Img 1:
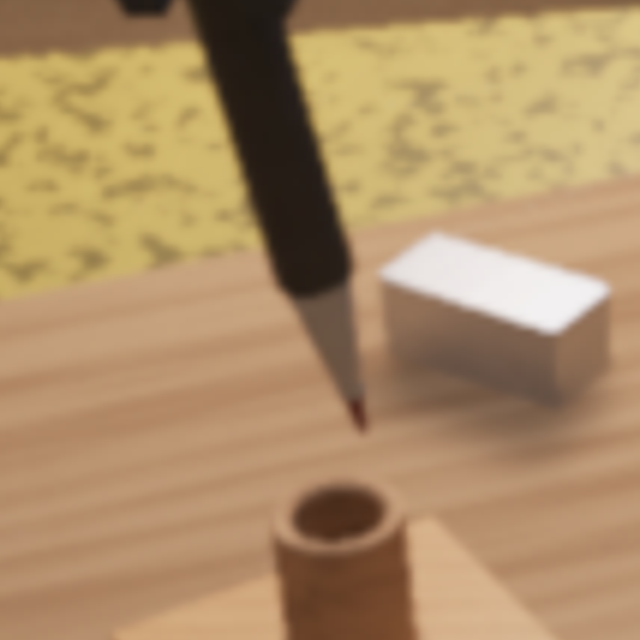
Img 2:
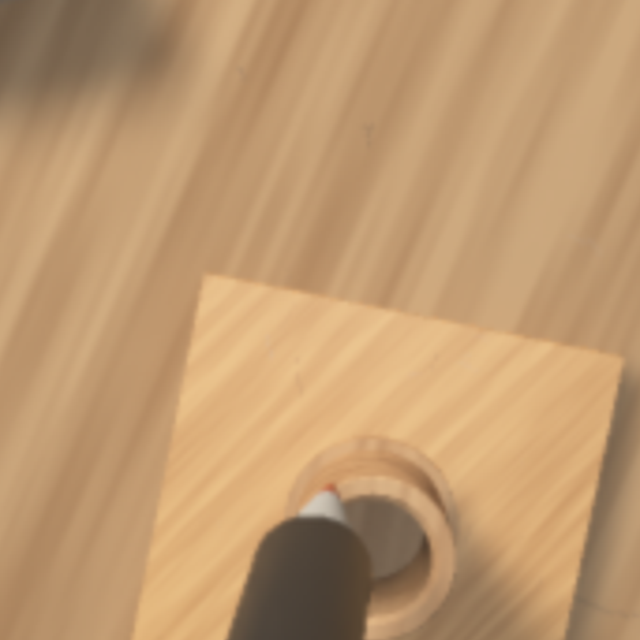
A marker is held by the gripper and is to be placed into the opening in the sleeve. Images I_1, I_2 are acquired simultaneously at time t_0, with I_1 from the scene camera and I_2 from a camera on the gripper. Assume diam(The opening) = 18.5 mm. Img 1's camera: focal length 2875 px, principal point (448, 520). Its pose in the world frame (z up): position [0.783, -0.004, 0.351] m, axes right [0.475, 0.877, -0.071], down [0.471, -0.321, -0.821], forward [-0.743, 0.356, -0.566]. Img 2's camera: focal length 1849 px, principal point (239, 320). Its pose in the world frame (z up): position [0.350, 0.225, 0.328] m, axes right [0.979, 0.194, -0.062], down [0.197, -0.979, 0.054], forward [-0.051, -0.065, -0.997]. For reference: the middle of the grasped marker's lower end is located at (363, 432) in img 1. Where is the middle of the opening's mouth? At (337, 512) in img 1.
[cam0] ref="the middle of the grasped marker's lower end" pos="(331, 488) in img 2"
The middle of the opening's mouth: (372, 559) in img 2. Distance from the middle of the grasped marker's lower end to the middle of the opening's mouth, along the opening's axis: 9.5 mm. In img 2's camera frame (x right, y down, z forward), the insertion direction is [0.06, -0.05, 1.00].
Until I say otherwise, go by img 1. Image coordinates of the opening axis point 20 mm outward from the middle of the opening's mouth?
(327, 424)

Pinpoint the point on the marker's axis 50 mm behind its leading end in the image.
(298, 217)

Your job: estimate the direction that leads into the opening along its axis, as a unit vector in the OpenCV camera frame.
[0.07, 0.82, 0.57]

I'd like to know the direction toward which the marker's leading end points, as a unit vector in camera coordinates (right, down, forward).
[0.22, 0.77, 0.60]

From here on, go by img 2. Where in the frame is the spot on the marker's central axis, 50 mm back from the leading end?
(304, 607)

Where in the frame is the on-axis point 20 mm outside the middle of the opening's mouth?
(374, 585)

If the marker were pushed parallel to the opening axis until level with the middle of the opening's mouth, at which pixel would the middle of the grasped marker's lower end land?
(332, 479)

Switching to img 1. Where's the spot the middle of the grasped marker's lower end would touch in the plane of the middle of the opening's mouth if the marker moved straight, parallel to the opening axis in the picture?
(368, 473)

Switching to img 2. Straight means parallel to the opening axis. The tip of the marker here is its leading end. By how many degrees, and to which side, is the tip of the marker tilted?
3.1° to the right

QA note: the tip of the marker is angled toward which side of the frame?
Right

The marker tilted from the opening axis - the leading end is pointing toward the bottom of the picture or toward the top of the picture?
up

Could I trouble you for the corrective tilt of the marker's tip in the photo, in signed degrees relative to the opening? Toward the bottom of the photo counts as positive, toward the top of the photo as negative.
+8.8°

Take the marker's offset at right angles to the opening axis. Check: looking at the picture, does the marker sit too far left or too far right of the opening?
Too far left

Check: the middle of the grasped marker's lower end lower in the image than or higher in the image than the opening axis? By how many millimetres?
higher, 12.5 mm

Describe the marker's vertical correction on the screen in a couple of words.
Move it down
